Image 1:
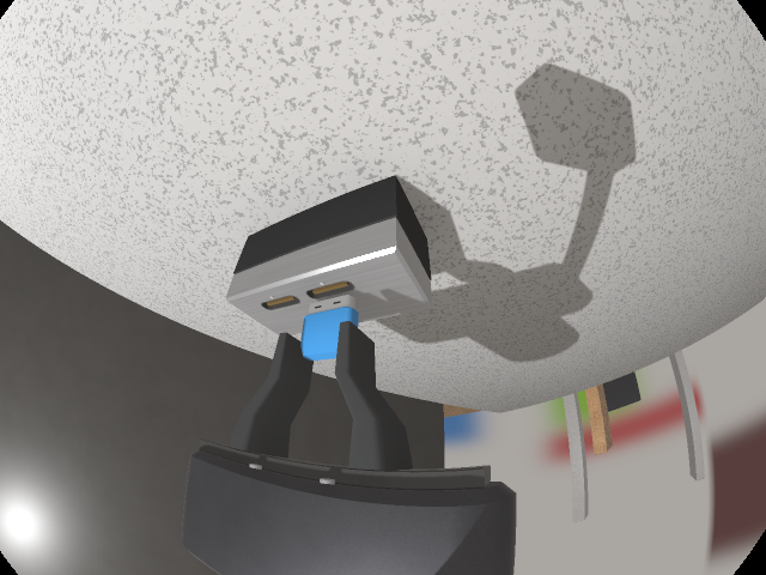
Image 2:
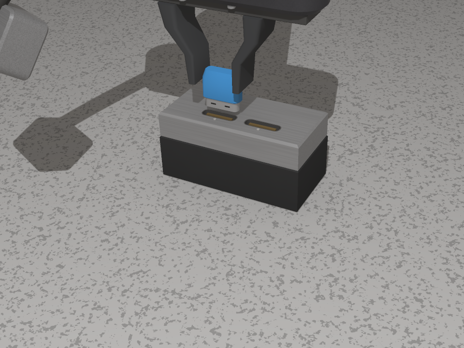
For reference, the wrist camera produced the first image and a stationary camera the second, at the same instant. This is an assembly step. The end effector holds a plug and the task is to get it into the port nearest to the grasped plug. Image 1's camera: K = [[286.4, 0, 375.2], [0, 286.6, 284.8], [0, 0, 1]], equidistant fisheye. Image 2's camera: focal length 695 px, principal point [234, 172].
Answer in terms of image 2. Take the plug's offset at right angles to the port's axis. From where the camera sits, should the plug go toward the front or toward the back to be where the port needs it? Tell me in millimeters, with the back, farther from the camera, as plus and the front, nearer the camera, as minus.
-3.1 mm
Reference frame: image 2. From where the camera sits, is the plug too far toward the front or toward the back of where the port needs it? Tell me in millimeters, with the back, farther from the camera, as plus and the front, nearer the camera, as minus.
+3.1 mm
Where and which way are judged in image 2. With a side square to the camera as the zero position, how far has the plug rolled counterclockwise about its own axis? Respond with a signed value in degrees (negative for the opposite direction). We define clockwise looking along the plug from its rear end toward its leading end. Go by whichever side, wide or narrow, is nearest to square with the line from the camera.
-29
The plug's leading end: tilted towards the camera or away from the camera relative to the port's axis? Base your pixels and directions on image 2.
towards
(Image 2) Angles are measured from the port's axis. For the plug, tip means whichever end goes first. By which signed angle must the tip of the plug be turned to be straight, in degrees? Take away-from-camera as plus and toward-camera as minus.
+2°
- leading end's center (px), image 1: [331, 302]
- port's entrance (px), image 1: [329, 290]
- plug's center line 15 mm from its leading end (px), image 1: [329, 330]
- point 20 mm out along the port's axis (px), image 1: [324, 328]
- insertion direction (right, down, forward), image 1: [0.04, -0.82, 0.57]
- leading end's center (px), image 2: [222, 107]
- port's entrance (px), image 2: [219, 115]
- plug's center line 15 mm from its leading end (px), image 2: [222, 87]
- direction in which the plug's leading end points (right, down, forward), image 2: [0.01, 0.85, 0.52]
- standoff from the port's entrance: 4.1 mm
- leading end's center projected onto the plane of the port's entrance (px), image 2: [223, 112]
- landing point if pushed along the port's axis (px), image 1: [332, 294]
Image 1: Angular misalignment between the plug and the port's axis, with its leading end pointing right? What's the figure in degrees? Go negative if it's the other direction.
-2
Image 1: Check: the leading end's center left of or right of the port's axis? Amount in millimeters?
1.9 mm right
